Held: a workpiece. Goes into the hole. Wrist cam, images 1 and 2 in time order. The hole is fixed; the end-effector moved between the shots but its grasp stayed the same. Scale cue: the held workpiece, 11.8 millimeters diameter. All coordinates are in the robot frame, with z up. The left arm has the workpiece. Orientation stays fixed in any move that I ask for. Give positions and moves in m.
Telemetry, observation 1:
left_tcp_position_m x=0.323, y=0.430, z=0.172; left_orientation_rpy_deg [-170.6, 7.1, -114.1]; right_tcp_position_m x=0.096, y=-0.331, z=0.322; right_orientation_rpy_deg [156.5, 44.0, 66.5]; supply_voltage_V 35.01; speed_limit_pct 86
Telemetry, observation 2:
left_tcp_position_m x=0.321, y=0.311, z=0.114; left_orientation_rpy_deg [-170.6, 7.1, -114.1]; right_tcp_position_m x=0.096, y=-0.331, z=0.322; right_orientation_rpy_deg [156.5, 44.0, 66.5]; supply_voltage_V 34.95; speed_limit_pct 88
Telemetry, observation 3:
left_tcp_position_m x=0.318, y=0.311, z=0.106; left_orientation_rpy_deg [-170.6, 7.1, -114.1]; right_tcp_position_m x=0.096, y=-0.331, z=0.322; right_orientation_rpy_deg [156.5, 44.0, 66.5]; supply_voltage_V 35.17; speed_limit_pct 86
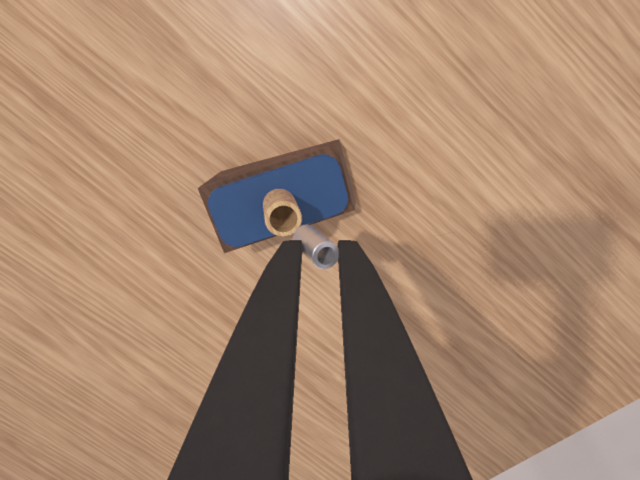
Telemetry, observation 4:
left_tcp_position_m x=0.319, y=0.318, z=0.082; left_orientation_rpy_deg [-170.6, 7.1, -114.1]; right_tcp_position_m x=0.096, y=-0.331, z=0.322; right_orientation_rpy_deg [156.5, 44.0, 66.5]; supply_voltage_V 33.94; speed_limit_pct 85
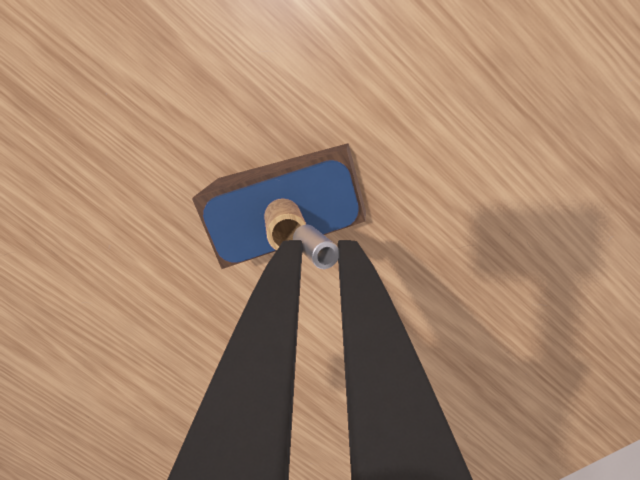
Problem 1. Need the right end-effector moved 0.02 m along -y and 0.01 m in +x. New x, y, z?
x=0.106, y=-0.351, z=0.322
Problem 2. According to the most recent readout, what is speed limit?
85%
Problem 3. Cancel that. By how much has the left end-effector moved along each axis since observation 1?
x=-0.004, y=-0.112, z=-0.090
